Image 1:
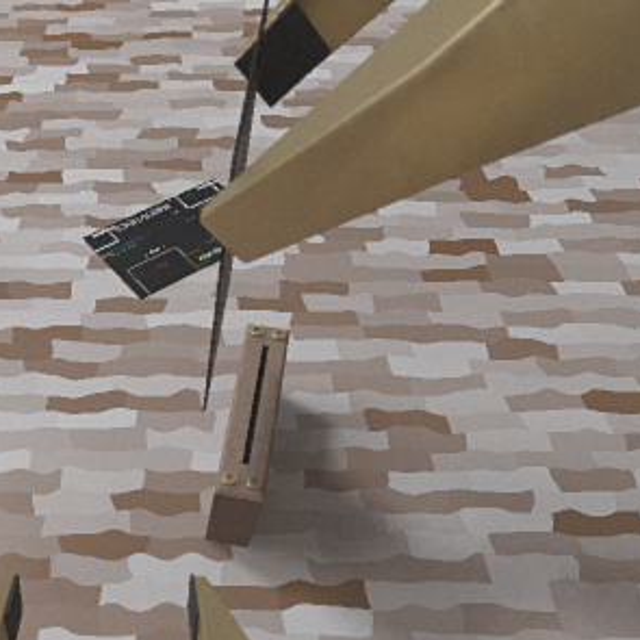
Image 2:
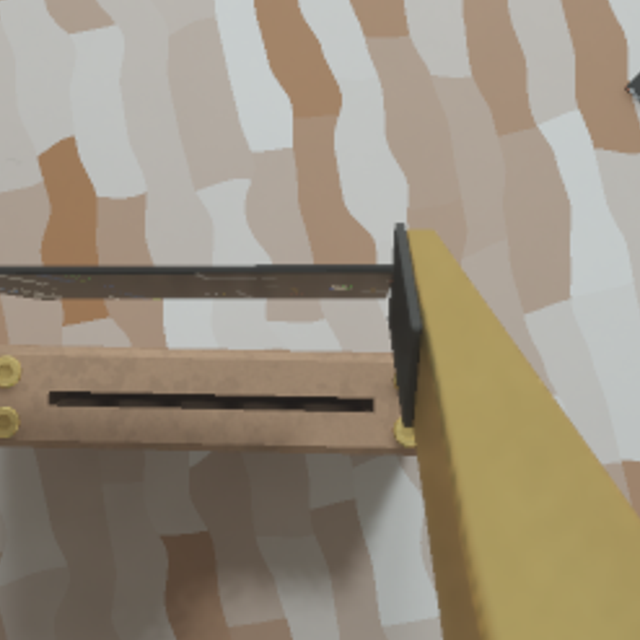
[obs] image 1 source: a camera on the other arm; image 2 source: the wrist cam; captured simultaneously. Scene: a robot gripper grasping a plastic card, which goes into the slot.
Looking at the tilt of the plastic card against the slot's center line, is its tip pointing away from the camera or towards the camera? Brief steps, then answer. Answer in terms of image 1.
Tip at (217, 342)
50 mm back along its center line: (233, 216)
If it were straight, that would be at (237, 203)
The difference has a component of 12.2 px towards the camera
At about 2.54 px/mm, that's 12.2 / 2.54 = 4.8 mm
Its tail end leans asin(4.8 / 50) = 6° that way, so its tip points away from the camera
Final answer: Away
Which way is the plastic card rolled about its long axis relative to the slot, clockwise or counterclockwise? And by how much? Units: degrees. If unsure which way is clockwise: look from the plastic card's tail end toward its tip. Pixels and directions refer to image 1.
1 degree counterclockwise
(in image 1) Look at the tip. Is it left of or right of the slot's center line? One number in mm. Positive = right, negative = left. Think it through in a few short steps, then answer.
Tip at (217, 342), slot at (256, 401)
Gap along the axis ≈ 26.5 mm
Pushed straight in, it lands at (209, 394)
Its miss has a component of 47.3 px left
Scale that way ≈ 2.75 px/mm
Offset = 47.3 / 2.75 = 17.2 mm
Final answer: -17.2
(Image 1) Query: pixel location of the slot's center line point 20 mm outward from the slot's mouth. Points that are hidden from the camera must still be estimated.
(265, 364)
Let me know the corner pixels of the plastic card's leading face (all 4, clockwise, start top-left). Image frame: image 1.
(227, 282), (229, 283), (206, 407), (203, 407)
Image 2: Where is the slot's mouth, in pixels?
(211, 401)
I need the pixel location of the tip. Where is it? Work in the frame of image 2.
(212, 296)
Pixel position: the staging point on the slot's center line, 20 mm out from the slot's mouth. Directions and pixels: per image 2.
(210, 407)
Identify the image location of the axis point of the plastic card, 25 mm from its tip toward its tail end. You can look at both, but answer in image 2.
(194, 290)
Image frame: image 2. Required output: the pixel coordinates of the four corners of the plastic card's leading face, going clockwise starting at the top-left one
(50, 294), (377, 293), (377, 299), (50, 299)
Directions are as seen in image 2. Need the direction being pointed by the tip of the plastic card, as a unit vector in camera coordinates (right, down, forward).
[0.10, 0.16, 0.98]
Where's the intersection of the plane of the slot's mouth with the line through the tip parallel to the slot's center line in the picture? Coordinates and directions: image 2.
(212, 300)
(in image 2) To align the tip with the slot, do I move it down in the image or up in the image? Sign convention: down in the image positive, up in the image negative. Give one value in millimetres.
17.2
